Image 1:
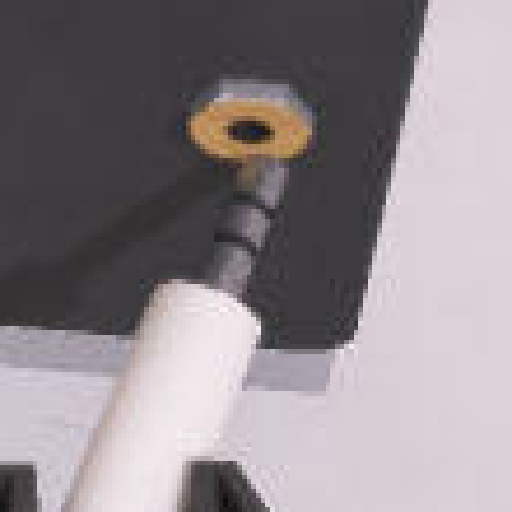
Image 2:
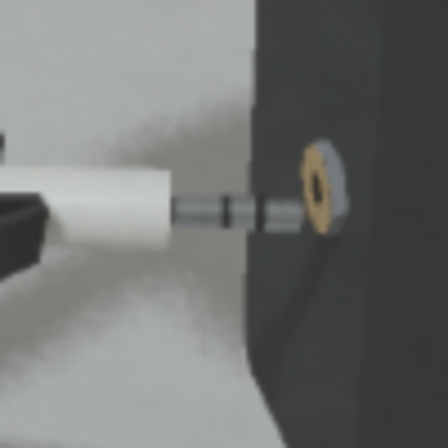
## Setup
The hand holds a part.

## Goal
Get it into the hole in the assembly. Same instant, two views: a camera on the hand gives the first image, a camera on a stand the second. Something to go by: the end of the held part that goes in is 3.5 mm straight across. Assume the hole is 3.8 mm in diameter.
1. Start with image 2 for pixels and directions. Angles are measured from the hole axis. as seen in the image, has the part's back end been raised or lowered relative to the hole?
it's been raised.

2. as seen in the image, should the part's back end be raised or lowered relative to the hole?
it should be lowered.

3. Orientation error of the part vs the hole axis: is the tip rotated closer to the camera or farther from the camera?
Closer

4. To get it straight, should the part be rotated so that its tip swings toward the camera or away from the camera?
Away from the camera

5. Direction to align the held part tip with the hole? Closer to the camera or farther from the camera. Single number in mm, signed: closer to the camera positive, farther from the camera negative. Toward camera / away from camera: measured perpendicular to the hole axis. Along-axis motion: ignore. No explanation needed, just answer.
-0.3
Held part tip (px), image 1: (268, 161)
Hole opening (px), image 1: (249, 131)
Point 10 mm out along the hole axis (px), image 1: (240, 245)
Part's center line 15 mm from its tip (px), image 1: (202, 324)
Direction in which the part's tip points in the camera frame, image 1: [0.35, -0.72, 0.60]
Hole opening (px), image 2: (316, 189)
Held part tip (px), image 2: (306, 214)
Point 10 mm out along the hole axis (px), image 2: (222, 201)
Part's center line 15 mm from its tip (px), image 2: (159, 210)
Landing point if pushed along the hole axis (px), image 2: (320, 212)
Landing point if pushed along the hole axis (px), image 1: (269, 144)
